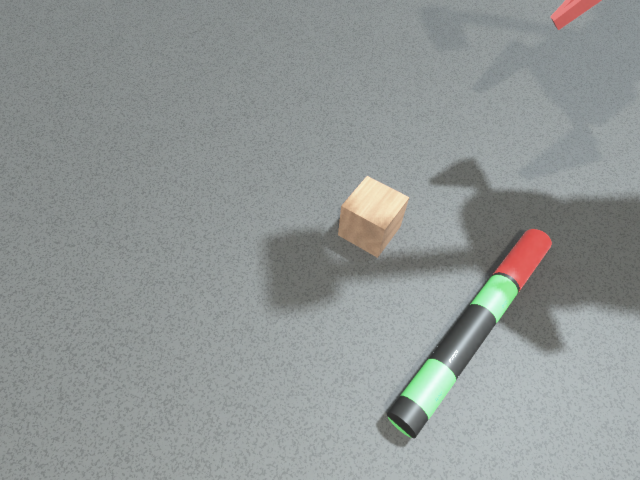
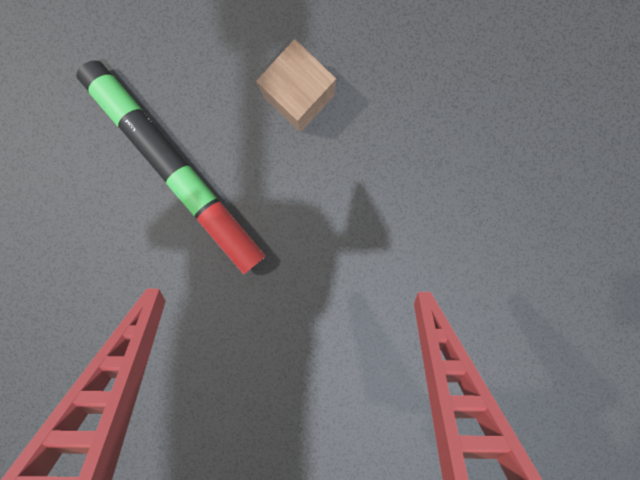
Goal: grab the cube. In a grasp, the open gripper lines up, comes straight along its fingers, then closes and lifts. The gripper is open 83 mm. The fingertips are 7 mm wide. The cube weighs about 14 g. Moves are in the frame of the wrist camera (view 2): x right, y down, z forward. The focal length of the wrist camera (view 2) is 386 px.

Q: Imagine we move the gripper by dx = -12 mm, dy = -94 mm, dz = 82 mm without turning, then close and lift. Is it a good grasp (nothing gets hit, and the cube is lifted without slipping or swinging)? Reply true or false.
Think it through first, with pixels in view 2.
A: Open fingertips: (201, 98) and (355, 100)
Their height above the table: 13 mm
Way in: clear.
The fingers overlap it by 21 mm from their tips.
They meet a corner or a slope.
That's too steep for friction to hold.
Answer: false
